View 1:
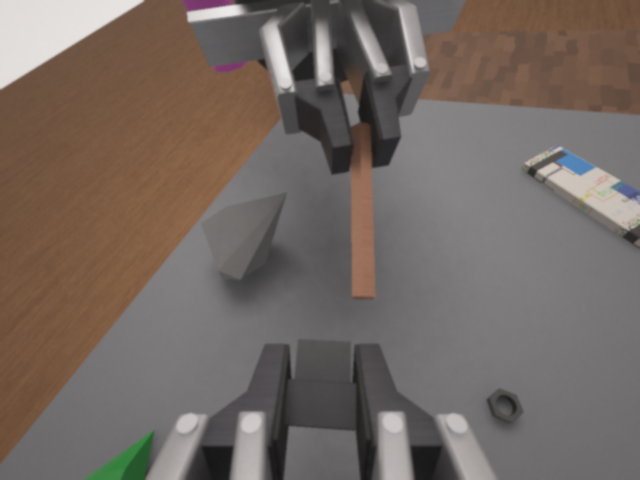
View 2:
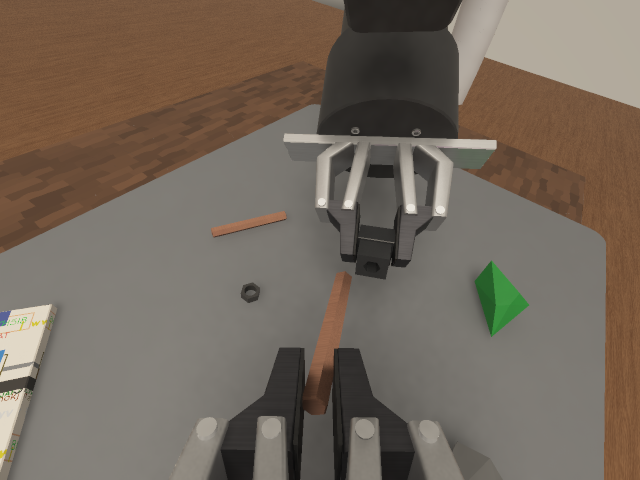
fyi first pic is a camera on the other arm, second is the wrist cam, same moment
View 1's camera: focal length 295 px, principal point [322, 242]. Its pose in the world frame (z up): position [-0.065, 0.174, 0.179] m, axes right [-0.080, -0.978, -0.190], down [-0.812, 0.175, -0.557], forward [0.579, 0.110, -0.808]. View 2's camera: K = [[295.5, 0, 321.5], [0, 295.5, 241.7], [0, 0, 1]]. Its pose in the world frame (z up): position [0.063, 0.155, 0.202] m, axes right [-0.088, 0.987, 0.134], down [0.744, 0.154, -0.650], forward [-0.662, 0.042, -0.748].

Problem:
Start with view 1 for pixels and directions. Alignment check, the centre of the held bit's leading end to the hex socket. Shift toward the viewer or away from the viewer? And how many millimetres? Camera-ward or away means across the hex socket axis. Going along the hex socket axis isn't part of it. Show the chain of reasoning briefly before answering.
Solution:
View 1: leading end at [363, 298], hex socket at [325, 344]
View 2: leading end at [343, 278], hex socket at [371, 267]
Let g be the gap along the axis, d the offset away from view 1's camera, and s the offset to the right in view 1
s ≈ 13.1 mm
In view 1 it looks 16.1 mm out along the axis: 0.98 g - 0.17 d + 0.01 s = 16.1
In view 2 it looks 7.5 mm out along the axis: 0.72 g + 0.69 d - 0.02 s = 7.5
Solving: g = 15.4 mm, d = -4.9 mm
Final answer: Away, 4.9 mm

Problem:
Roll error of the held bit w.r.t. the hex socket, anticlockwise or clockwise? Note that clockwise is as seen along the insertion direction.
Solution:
Anticlockwise

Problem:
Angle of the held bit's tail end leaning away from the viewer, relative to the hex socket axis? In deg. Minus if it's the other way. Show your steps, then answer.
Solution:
Leading end at [363, 298]
50 mm back along its center line: [361, 170]
If it were straight, that would be at [362, 187]
The difference has a component of 20.6 px toward the viewer
At about 1.63 px/mm, that's 20.6 / 1.63 = 12.6 mm
Its tail end leans asin(12.6 / 50) = 15° that way, so its leading end points away from the viewer
Final answer: -15

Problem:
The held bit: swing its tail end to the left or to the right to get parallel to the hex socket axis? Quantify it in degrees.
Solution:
Right, 1°

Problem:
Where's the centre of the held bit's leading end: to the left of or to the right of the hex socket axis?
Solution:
Right
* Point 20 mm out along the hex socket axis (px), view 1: [327, 289]
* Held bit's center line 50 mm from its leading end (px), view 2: [325, 356]
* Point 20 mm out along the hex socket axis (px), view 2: [367, 296]
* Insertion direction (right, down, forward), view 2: [0.23, -0.65, 0.72]
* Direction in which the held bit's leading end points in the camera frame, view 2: [0.19, -0.45, 0.87]
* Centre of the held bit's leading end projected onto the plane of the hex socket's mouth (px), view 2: [348, 256]
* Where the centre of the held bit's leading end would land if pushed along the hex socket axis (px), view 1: [364, 344]

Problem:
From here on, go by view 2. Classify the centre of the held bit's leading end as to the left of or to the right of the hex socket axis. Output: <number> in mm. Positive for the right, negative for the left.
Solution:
-13.2
